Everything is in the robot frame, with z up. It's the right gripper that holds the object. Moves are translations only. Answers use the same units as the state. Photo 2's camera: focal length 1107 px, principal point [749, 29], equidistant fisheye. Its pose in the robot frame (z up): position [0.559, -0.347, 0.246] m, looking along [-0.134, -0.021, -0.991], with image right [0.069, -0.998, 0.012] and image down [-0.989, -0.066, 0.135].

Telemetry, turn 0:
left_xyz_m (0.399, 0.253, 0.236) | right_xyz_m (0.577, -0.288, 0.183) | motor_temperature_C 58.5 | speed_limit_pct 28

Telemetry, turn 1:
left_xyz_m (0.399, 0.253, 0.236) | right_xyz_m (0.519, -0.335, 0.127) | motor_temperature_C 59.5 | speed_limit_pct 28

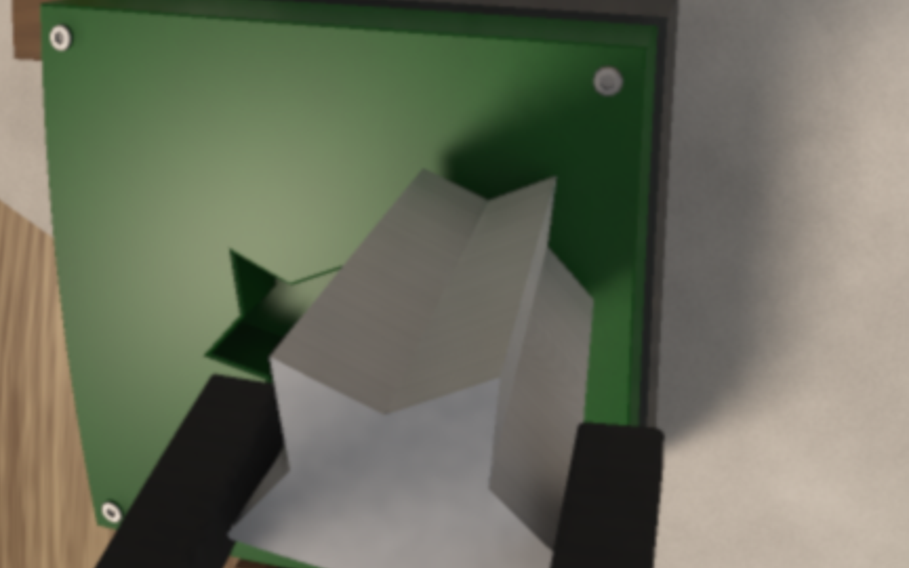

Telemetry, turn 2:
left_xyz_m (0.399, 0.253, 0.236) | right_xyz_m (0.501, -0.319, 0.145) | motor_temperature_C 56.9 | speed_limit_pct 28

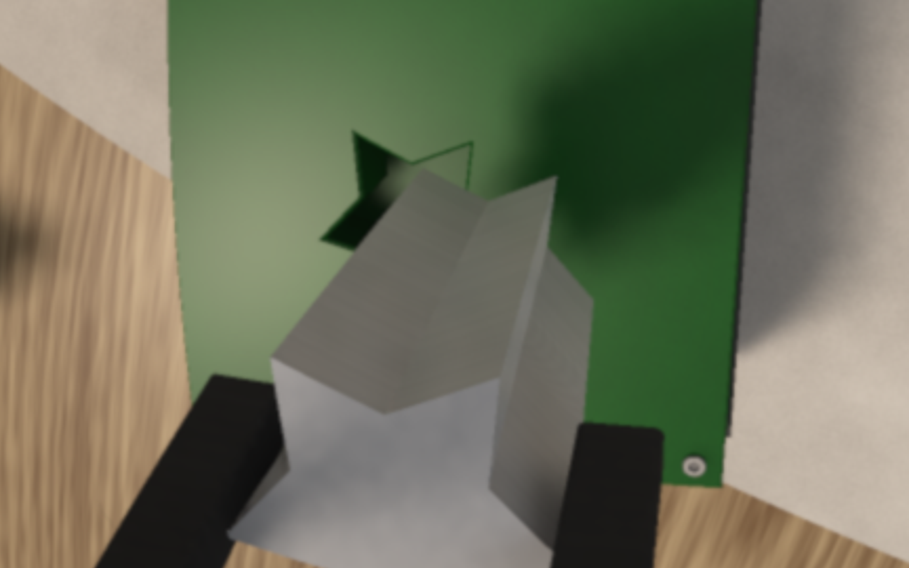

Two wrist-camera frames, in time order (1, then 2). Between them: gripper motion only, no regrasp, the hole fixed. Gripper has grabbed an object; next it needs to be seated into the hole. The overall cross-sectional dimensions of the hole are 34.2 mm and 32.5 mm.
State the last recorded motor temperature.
56.9 C
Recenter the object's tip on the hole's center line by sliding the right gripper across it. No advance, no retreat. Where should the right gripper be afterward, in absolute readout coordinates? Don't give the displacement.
(0.499, -0.300, 0.145)
